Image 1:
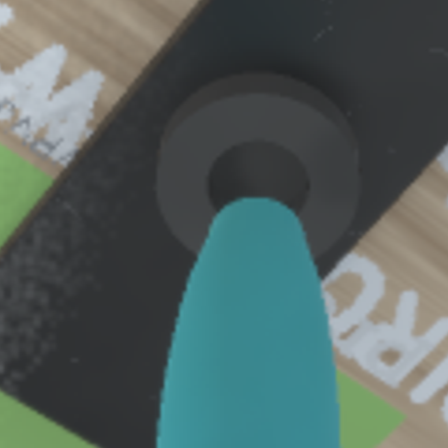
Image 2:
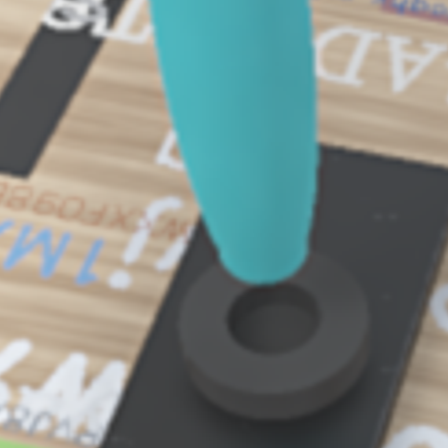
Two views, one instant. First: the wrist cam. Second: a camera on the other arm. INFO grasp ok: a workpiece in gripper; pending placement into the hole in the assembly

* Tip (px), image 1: (256, 236)
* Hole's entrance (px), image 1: (258, 186)
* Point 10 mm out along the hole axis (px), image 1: (256, 223)
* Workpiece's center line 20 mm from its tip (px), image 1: (253, 324)
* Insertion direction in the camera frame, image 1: [-0.01, -0.50, 0.87]
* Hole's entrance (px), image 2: (273, 317)
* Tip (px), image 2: (264, 251)
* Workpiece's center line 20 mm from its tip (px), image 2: (250, 154)
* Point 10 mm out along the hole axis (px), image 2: (268, 274)
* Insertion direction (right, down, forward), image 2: [-0.04, 0.59, 0.80]
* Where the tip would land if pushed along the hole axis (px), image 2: (272, 314)
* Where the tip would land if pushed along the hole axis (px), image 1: (258, 182)
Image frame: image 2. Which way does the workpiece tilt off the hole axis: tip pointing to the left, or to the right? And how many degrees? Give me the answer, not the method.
0°
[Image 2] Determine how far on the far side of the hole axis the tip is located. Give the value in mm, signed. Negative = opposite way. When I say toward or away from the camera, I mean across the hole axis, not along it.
0.6
